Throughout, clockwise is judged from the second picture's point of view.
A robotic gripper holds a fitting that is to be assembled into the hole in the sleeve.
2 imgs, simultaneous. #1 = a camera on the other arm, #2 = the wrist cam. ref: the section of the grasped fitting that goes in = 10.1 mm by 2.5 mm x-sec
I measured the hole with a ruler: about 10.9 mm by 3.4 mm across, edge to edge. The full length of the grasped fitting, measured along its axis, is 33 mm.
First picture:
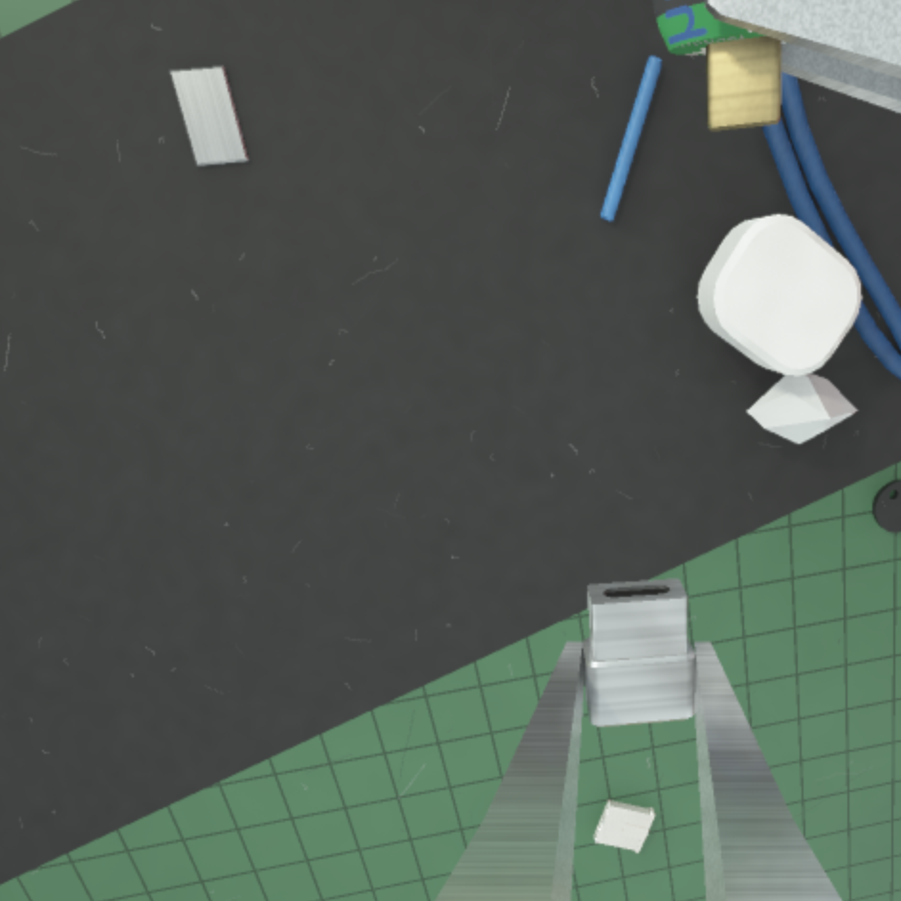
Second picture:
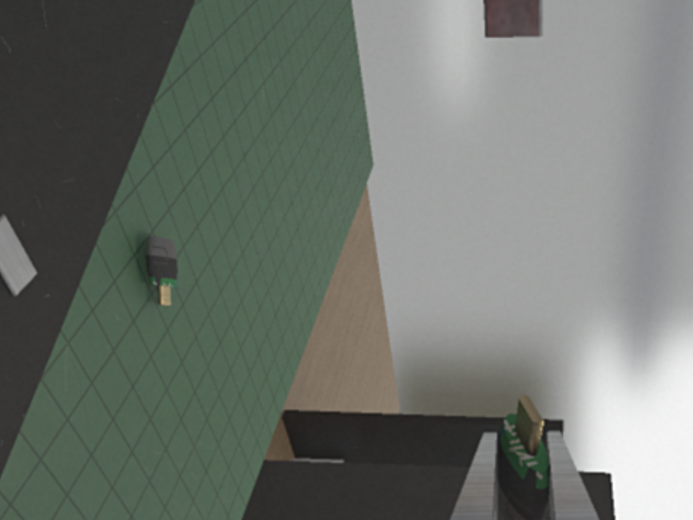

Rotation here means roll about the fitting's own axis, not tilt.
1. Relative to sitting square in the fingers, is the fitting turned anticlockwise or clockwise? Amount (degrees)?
21° anticlockwise
